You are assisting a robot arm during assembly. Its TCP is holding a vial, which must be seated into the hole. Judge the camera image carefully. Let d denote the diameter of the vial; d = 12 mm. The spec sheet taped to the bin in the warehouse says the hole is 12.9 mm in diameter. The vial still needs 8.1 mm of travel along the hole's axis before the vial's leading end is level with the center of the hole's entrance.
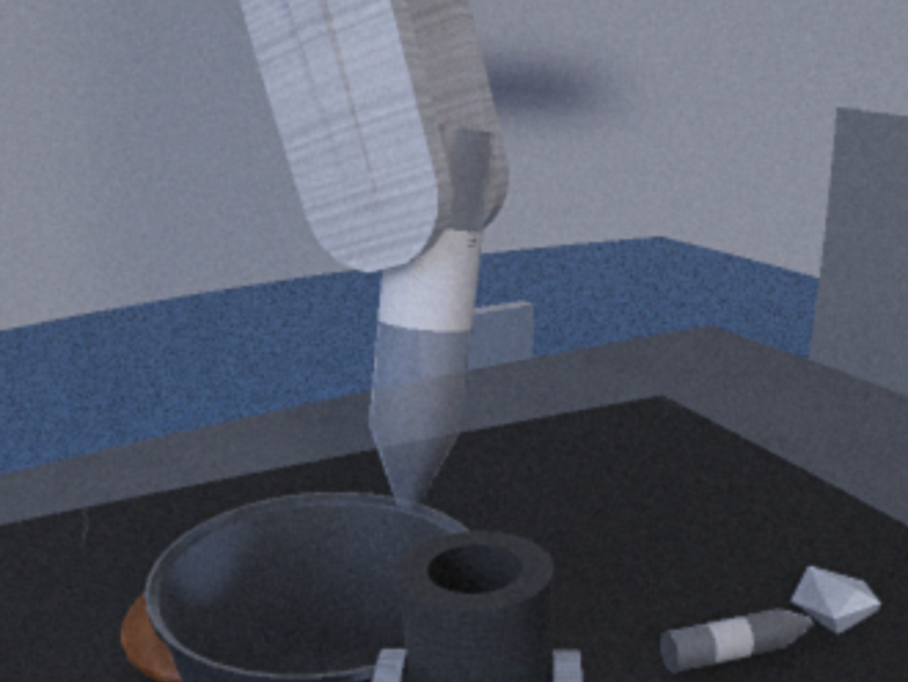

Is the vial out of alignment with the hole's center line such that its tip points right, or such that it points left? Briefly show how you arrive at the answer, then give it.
Tip at x=408, y=504
30 mm back along its center line: x=429, y=281
If it were straight, that would be at x=392, y=284
The difference has a component of 36.7 px right
At about 8.03 px/mm, that's 36.7 / 8.03 = 4.6 mm
Its back end leans asin(4.6 / 30) = 9° that way, so its tip points left
So: left

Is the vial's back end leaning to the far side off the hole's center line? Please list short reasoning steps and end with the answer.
If it were straight, the vial would be seen about 64° from end-on
It's seen about 70° from end-on
Its back end leans 70 - 64 = 6° to the far side, so its tip points to the near side
So: yes

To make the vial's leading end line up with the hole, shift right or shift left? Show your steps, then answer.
Tip at x=408, y=504, hole at x=475, y=568
Gap along the axis ≈ 8.1 mm
Pushed straight in, it lands at x=412, y=556
Its miss has a component of 61.7 px left
Scale that way ≈ 7.31 px/mm
Offset = 61.7 / 7.31 = 8.4 mm
So: right

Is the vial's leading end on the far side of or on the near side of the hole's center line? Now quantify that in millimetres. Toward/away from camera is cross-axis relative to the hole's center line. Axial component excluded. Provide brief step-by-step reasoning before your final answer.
Tip at x=408, y=504, hole at x=475, y=568
Gap along the axis ≈ 8.1 mm
Pushed straight in, it lands at x=412, y=556
Its miss has a component of 16.1 px to the far side
Scale that way ≈ 3.67 px/mm
Offset = 16.1 / 3.67 = 4.4 mm
So: far side, 4.4 mm

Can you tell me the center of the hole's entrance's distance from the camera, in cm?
12.0 cm

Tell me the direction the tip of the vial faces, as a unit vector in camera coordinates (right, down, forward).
[-0.13, 0.95, 0.29]
